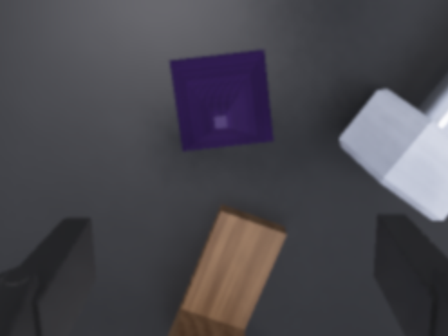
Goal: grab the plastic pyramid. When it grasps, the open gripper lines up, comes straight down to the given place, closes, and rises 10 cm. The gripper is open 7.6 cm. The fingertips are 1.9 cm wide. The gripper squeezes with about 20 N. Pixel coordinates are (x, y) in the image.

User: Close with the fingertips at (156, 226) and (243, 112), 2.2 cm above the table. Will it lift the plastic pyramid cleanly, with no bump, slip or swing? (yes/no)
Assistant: no
